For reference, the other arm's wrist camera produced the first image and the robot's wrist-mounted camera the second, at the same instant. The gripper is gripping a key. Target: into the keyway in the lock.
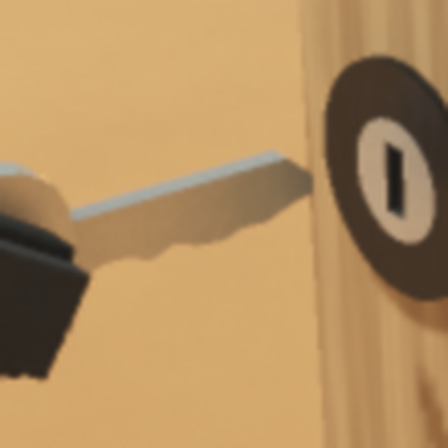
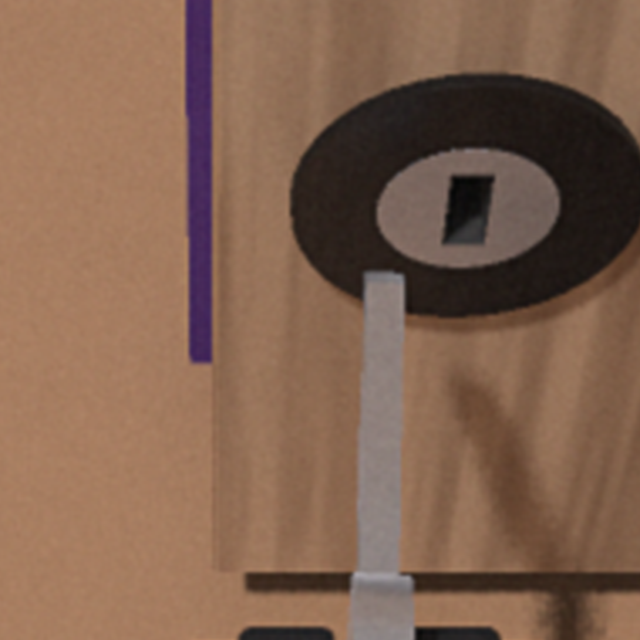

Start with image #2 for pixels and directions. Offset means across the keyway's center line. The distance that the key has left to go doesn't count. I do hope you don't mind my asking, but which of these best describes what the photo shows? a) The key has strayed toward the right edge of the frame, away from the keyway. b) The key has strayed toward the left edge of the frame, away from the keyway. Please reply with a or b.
b
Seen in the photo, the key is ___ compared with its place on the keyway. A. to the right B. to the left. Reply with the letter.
B
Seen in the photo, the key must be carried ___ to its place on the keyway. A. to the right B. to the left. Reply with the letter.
A
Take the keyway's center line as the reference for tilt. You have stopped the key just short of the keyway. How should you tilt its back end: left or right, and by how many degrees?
Right, 3°
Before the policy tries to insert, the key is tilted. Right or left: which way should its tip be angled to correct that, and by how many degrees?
Left, 3 degrees
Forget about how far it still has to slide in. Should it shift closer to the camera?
No
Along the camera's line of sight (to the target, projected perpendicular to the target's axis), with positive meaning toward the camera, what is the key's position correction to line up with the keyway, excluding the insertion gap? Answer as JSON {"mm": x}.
{"mm": -1}
